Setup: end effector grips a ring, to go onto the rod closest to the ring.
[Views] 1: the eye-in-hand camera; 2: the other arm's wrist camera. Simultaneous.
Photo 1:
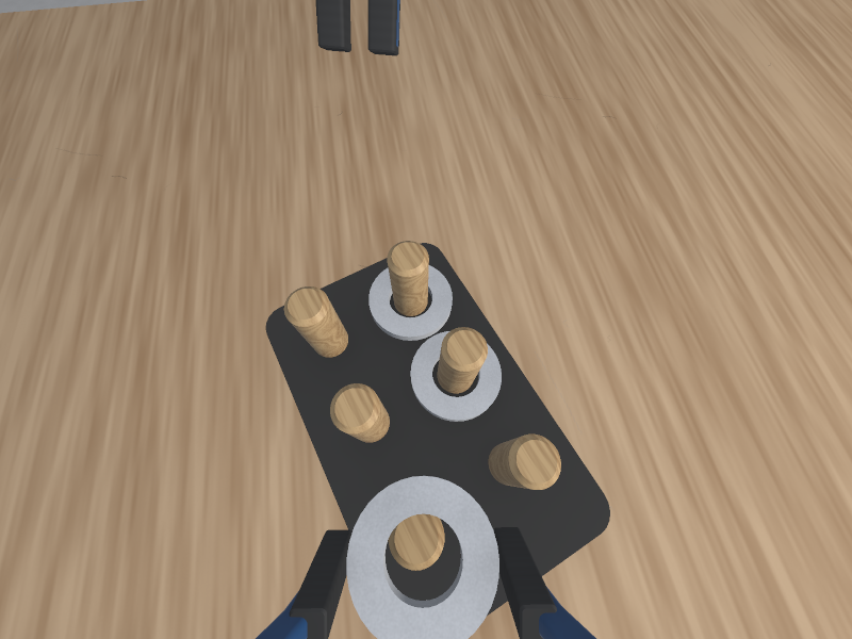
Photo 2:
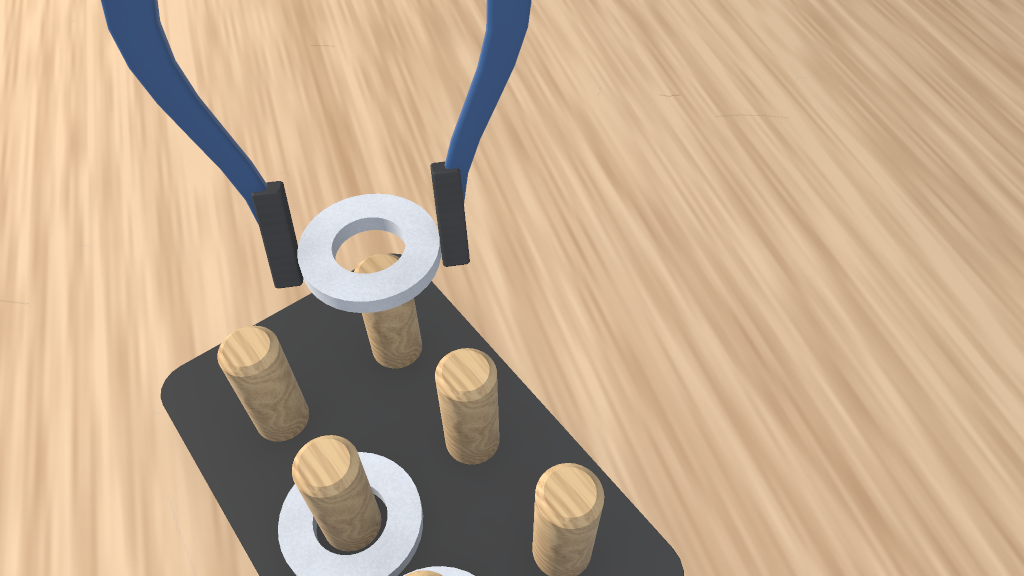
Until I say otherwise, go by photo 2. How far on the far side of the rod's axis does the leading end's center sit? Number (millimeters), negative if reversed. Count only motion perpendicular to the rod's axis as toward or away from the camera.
3.9
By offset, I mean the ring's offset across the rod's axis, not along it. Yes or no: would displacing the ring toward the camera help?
Yes
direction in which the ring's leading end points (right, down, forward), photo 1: [-0.01, 0.38, 0.92]
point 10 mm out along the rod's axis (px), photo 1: (415, 544)
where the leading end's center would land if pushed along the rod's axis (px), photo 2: (373, 262)
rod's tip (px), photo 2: (380, 271)
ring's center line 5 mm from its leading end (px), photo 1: (423, 558)
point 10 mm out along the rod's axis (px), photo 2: (375, 249)
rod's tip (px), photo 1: (416, 538)
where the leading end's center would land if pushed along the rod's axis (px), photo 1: (423, 552)
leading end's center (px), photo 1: (423, 554)
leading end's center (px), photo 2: (371, 257)
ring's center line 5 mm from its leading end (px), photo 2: (369, 246)
